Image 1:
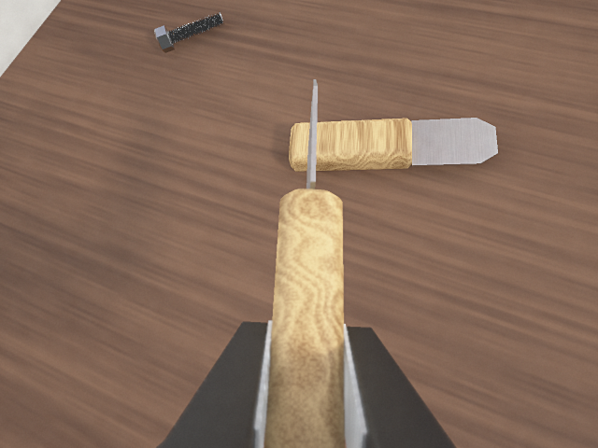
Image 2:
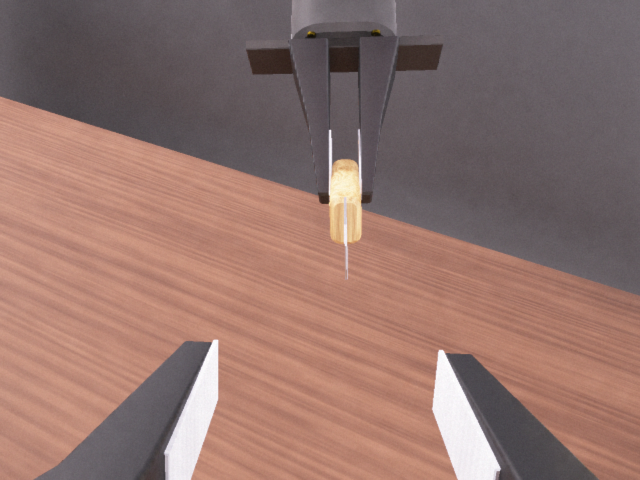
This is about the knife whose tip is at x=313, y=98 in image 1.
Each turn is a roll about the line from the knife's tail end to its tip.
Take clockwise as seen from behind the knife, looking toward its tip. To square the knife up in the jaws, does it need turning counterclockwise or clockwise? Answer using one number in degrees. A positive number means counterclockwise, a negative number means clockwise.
0.3
